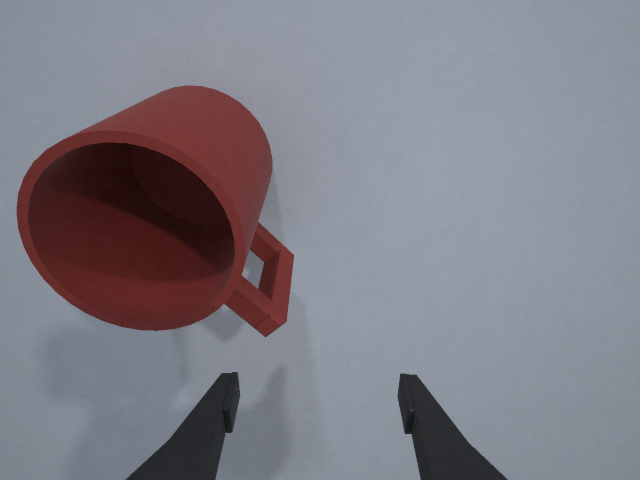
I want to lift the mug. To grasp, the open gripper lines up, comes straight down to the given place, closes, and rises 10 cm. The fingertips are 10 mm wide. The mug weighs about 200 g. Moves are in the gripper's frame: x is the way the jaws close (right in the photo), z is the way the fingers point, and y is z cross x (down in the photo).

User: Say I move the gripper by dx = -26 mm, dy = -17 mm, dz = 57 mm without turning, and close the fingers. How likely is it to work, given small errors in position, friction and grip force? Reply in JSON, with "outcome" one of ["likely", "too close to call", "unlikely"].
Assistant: {"outcome": "likely"}

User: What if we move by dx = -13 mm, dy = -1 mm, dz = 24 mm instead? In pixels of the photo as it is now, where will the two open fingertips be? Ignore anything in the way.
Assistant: [214, 330] and [352, 331]

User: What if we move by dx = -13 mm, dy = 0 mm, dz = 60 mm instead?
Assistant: [233, 280] and [349, 281]

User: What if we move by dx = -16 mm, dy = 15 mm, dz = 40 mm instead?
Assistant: [220, 338] and [341, 339]

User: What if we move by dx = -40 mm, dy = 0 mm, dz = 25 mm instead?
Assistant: [141, 331] and [279, 333]

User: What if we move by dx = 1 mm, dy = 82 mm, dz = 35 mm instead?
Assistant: [267, 454] and [373, 455]

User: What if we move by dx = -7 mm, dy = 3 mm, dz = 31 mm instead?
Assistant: [234, 330] and [366, 331]

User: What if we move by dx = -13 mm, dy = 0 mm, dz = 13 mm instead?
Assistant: [208, 355] and [355, 356]

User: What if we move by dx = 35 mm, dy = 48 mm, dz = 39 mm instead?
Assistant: [340, 396] and [453, 397]
